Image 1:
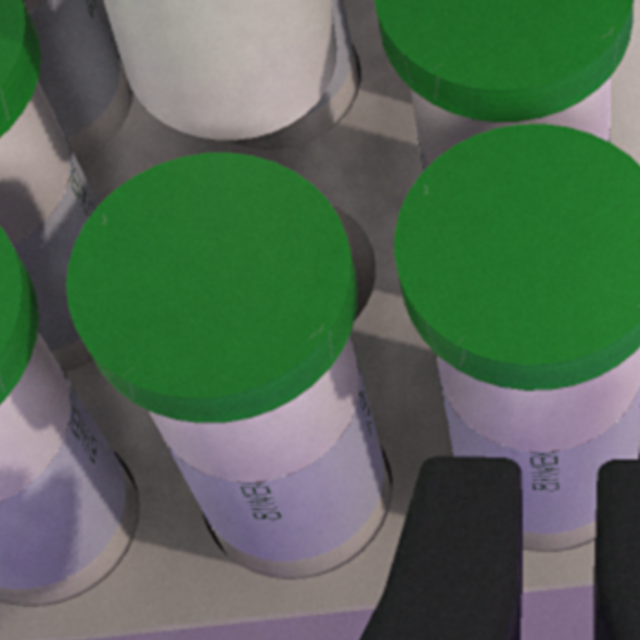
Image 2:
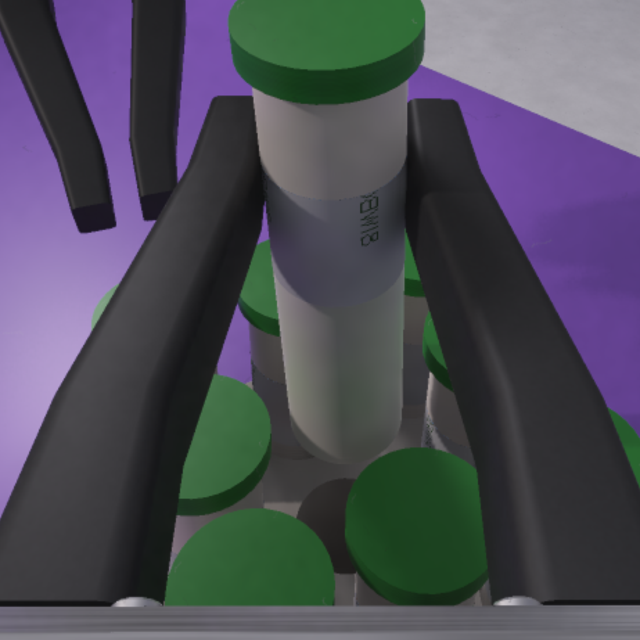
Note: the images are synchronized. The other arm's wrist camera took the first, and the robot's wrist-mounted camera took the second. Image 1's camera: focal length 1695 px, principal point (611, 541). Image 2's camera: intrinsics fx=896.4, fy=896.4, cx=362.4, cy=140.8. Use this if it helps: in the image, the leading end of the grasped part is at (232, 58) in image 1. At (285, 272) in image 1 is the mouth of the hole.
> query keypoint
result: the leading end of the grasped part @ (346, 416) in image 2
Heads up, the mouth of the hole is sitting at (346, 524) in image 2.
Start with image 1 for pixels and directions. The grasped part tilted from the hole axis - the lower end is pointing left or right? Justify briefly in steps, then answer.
Lower end at (232, 58)
10 mm back along its center line: (220, 1)
If it were straight, that would be at (215, 2)
The difference has a component of 5.4 px right
At about 8.92 px/mm, that's 5.4 / 8.92 = 0.6 mm
Its top leans asin(0.6 / 10) = 3° that way, so its lower end points left
Final answer: Left
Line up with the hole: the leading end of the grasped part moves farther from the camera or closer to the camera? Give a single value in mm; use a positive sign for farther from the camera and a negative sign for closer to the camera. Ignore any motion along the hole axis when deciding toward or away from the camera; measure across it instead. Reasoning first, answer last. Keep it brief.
Image 1: lower end at (232, 58), hole at (285, 272)
Image 2: lower end at (346, 416), hole at (346, 524)
Let g be the gap along the axis, d the offset away from image 1's camera, and s the offset to the right in image 1
s ≈ 1.8 mm
In image 1 it looks 25.6 mm out along the axis: 0.54 g + 0.84 d - 0.01 s = 25.6
In image 2 it looks 22.1 mm out along the axis: 0.5 g - 0.69 d - 0.52 s = 22.1
Solving: g = 46.7 mm, d = 0.5 mm
Final answer: -0.5
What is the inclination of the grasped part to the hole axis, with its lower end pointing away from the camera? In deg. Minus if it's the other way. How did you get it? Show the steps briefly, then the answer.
Lower end at (232, 58)
10 mm back along its center line: (220, 1)
If it were straight, that would be at (215, 2)
The difference has a component of 0.2 px farther from the camera
At about 7.12 px/mm, that's 0.2 / 7.12 = 0.0 mm
Its top leans asin(0.0 / 10) = 0° that way
Final answer: 0
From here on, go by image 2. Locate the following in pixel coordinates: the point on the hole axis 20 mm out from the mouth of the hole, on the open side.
(348, 478)
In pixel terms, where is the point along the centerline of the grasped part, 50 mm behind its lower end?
(338, 259)
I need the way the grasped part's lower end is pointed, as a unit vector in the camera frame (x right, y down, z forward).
[0.02, 0.78, 0.63]
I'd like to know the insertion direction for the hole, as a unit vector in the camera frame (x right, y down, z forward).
[-0.03, 0.80, 0.60]
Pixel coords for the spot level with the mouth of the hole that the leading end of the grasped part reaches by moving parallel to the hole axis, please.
(342, 530)
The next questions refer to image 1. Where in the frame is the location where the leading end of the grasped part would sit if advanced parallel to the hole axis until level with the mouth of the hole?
(296, 265)
